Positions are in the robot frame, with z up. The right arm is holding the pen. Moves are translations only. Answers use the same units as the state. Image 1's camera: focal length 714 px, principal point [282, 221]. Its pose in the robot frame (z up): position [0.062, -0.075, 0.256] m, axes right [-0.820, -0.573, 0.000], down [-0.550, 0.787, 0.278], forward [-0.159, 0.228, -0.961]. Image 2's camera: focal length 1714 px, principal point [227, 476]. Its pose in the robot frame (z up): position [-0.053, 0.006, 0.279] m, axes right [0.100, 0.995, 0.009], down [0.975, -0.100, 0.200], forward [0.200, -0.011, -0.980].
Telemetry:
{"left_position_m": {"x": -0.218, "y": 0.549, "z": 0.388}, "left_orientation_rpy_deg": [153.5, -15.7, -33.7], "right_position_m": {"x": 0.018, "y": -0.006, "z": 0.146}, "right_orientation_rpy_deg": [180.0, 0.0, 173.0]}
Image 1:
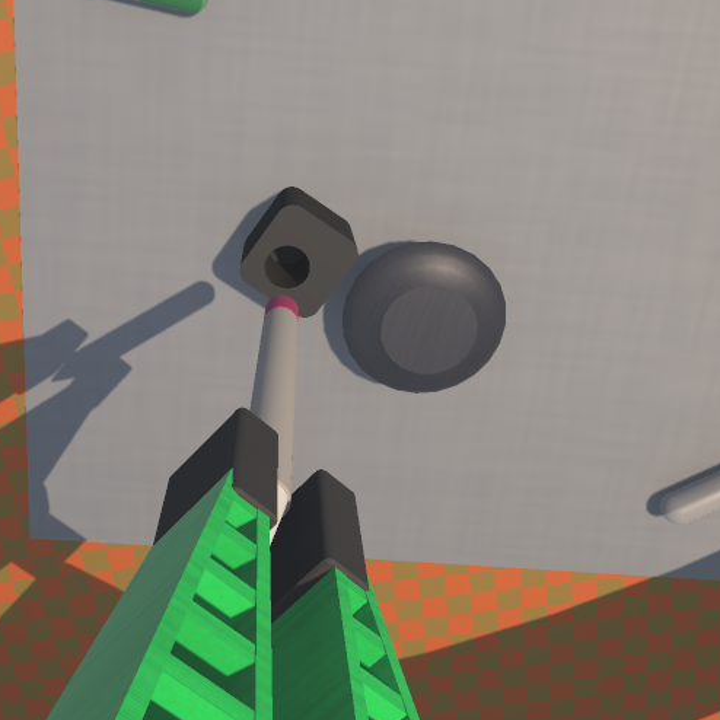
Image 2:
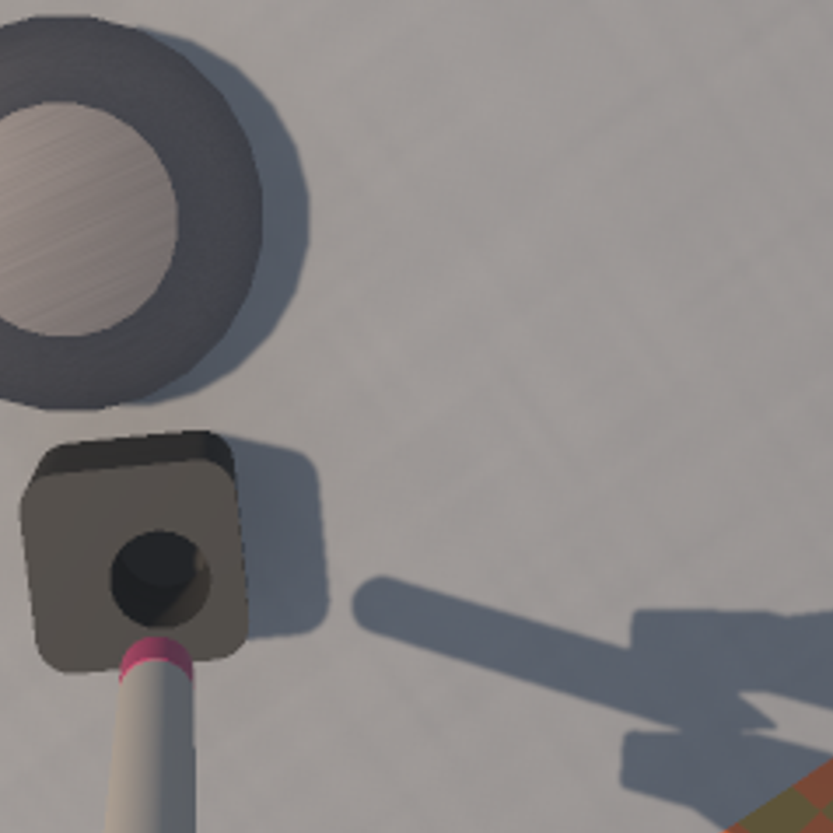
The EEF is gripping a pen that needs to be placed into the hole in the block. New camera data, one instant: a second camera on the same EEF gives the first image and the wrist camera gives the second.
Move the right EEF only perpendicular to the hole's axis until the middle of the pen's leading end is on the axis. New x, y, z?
{"x": 0.016, "y": -0.007, "z": 0.146}
